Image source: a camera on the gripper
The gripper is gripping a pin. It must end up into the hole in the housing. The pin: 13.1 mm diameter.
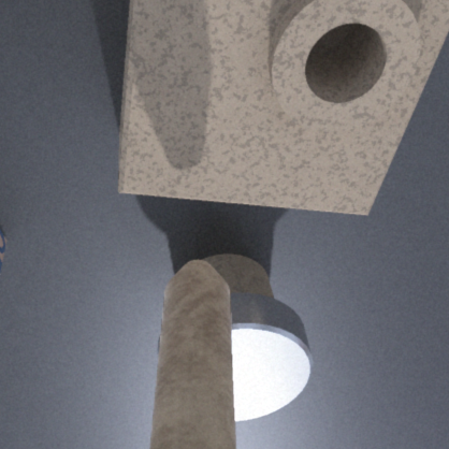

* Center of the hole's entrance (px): (345,64)
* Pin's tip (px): (198,272)
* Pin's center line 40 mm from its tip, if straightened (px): (215,437)
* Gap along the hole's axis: 7 mm
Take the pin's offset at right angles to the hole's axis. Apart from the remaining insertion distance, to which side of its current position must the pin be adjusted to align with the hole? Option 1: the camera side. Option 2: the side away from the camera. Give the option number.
1
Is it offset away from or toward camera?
Away
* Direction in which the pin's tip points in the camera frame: [0.01, -0.63, 0.77]
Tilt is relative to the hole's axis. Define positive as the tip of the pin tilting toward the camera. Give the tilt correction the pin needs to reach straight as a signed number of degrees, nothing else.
8.6
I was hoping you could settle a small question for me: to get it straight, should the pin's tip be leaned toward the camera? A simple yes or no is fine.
Yes
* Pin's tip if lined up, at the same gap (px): (355,84)
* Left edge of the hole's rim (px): (305,77)
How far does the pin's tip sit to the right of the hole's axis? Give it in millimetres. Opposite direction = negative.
-36
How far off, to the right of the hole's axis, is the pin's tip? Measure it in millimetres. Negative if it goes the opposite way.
-36
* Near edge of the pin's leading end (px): (193,260)
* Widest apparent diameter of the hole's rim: 88 px
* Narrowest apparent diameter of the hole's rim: 72 px
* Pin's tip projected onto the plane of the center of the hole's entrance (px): (195,251)
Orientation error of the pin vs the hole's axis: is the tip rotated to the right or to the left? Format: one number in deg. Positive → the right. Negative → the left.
2.8
